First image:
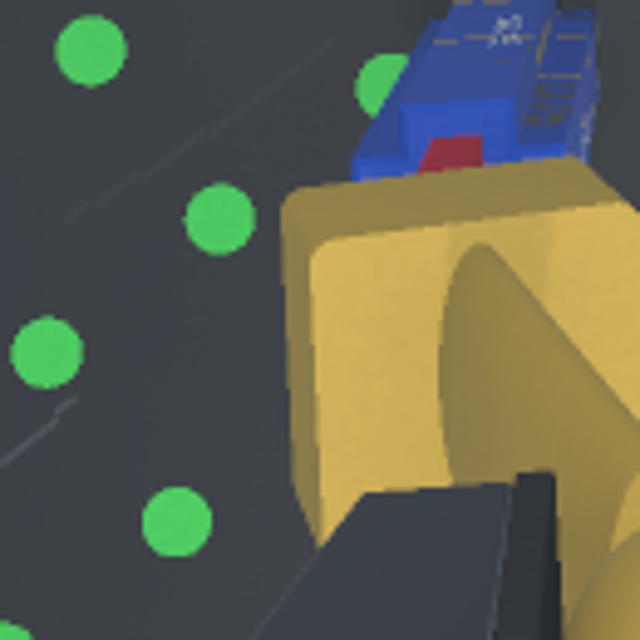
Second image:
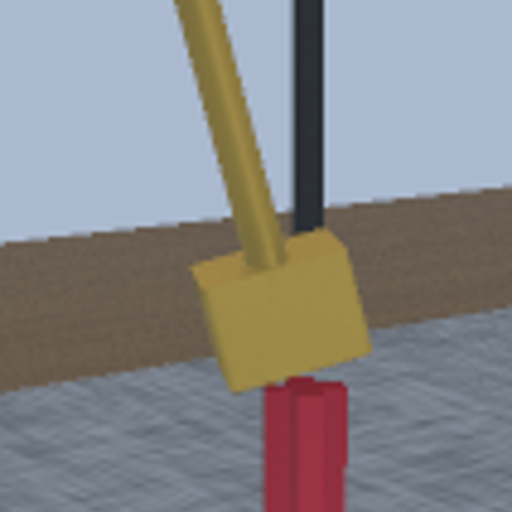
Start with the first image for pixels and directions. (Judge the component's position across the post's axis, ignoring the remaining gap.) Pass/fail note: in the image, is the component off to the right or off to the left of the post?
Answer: Off to the right

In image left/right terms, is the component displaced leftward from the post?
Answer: No

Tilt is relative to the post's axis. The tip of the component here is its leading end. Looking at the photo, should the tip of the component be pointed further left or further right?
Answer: It should be pointed further right.
